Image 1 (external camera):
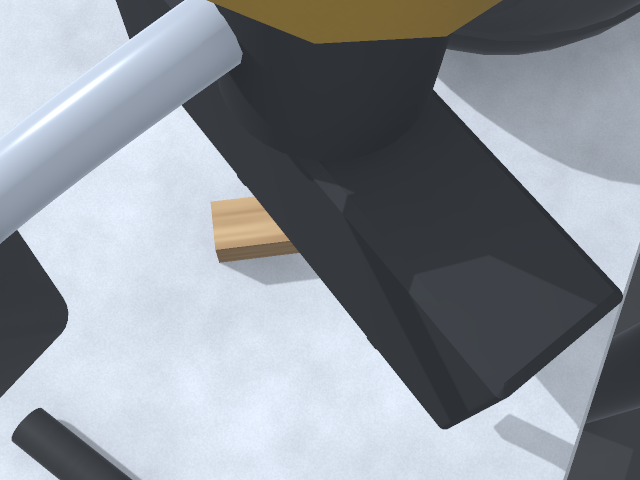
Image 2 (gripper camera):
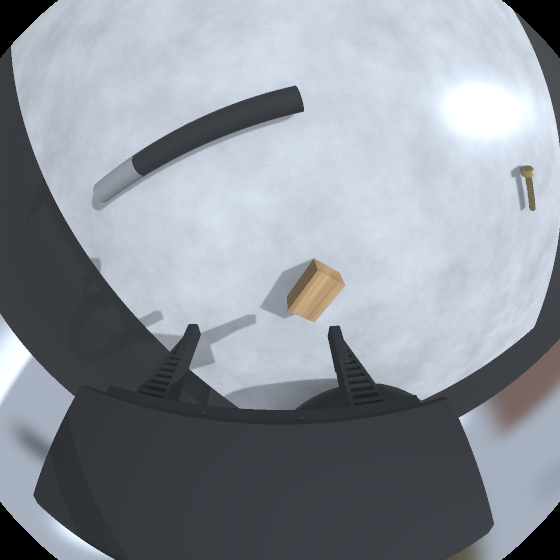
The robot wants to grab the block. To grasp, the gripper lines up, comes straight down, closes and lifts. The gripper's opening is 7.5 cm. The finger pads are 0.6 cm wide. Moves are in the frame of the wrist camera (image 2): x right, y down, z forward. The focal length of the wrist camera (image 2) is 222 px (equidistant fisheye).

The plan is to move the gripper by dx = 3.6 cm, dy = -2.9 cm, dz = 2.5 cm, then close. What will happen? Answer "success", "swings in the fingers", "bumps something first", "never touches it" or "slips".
success

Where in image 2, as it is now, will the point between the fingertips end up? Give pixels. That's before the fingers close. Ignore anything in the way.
[318, 279]

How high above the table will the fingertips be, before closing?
0.6 cm
